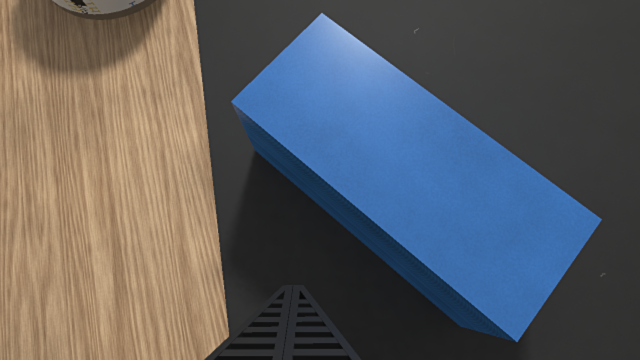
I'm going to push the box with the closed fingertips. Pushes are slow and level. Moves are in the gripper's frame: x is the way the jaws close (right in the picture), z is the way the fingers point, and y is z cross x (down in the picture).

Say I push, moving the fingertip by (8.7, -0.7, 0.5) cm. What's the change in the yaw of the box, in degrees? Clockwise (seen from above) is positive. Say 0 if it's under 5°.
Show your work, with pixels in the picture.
The push goes from (293, 303) to (541, 276).
In the picture, it goes mostly right.
The center of mass is at (394, 178). Projected to the push's height, it's at (405, 161).
The push's line passes below the center of mass.
Pushing right, below the center of mass, turns it counterclockwise.
Answer: -19
